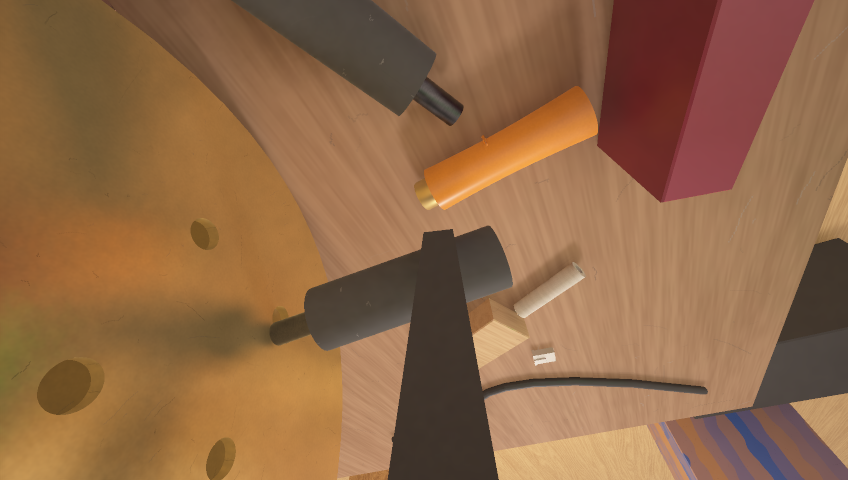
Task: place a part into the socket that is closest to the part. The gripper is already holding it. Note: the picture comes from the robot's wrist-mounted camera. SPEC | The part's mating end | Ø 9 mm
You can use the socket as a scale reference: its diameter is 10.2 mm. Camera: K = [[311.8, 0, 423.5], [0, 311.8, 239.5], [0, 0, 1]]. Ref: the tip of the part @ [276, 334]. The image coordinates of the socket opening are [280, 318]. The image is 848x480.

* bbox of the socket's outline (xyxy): [272, 305, 288, 331]
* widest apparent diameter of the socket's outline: 26 px
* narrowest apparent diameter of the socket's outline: 16 px
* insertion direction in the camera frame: [-0.97, 0.20, 0.15]
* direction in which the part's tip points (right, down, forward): [-0.94, 0.34, 0.03]
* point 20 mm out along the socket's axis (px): [326, 310]
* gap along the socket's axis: 0.9 mm
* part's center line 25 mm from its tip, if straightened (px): [337, 323]
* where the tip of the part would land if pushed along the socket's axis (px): [274, 334]
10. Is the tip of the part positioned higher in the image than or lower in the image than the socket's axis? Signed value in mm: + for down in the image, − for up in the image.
5.6
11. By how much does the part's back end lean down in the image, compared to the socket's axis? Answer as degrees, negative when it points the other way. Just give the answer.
-9
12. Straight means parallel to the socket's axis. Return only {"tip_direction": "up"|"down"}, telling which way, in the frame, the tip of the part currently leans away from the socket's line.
{"tip_direction": "down"}
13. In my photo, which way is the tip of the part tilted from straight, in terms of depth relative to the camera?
Toward the camera
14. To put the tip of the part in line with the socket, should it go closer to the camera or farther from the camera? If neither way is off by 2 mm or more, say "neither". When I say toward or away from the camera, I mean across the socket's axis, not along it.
farther
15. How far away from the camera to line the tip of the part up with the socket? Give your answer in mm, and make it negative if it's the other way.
4.8
